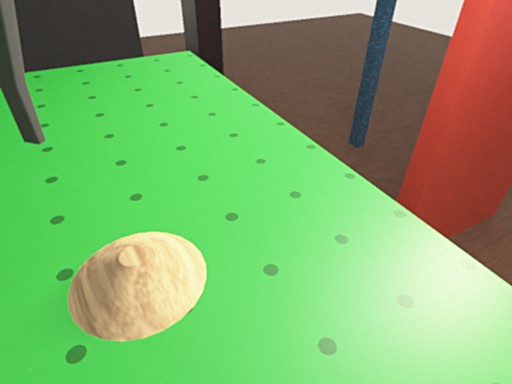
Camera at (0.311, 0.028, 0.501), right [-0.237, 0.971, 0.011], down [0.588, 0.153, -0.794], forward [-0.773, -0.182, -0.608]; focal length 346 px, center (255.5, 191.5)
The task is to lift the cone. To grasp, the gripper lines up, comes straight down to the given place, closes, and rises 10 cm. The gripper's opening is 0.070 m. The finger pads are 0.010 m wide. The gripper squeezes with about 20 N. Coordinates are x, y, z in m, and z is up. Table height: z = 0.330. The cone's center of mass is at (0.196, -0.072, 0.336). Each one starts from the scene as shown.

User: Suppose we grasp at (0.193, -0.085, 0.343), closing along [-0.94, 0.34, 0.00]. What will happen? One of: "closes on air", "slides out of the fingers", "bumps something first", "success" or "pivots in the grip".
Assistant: slides out of the fingers

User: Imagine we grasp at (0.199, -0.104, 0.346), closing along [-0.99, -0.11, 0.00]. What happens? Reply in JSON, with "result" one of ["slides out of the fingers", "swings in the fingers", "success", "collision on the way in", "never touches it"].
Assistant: {"result": "never touches it"}
